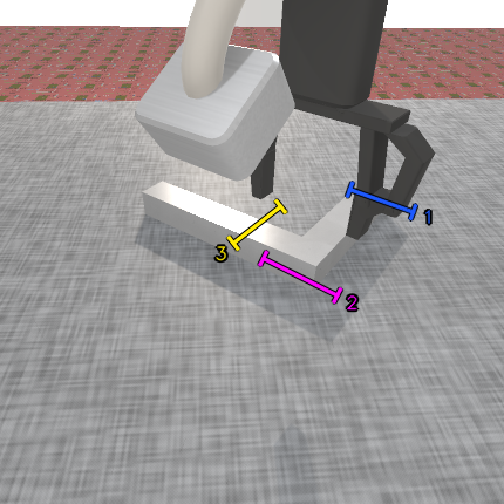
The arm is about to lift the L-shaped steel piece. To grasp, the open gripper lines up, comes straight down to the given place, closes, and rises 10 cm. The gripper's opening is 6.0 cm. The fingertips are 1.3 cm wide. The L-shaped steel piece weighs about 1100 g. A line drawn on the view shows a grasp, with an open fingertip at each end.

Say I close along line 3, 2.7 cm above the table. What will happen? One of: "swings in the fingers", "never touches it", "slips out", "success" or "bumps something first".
never touches it
